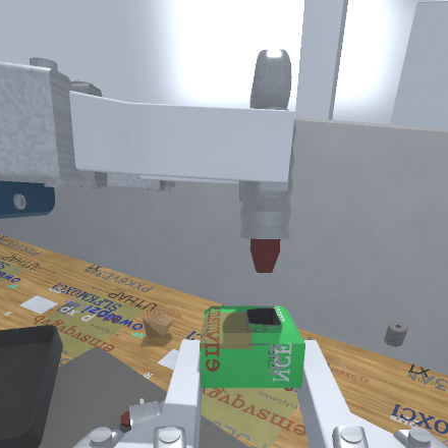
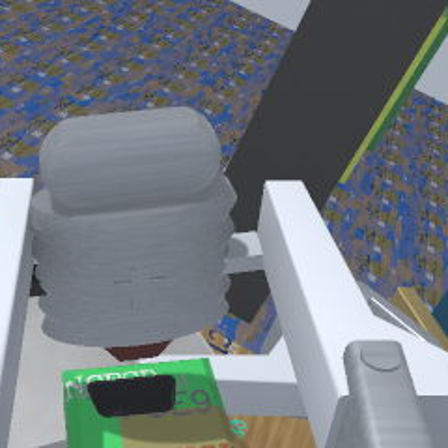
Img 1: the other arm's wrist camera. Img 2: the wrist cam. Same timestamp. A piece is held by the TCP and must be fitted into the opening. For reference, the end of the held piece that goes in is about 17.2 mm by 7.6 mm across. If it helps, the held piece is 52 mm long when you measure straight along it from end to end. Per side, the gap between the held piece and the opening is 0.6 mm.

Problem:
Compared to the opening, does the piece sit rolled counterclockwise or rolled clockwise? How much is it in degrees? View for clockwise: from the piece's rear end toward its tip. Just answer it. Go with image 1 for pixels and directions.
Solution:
1° clockwise
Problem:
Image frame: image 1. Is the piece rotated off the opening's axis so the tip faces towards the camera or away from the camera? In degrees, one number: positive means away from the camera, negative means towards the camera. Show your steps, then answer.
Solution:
Tip at [263, 271]
50 mm back along its center line: [269, 74]
If it were straight, that would be at [271, 69]
The difference has a component of 3.8 px away from the camera
At about 1.1 px/mm, that's 3.8 / 1.1 = 3.5 mm
Its rear end leans asin(3.5 / 50) = 4° that way, so its tip points towards the camera
So: -4
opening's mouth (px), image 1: [262, 316]
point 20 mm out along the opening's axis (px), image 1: [265, 251]
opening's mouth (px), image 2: [133, 395]
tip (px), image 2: [137, 350]
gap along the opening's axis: 14.1 mm
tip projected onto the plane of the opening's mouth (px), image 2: [134, 397]
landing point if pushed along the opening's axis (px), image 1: [261, 316]
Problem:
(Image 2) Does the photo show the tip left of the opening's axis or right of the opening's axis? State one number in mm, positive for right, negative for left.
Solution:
0.1
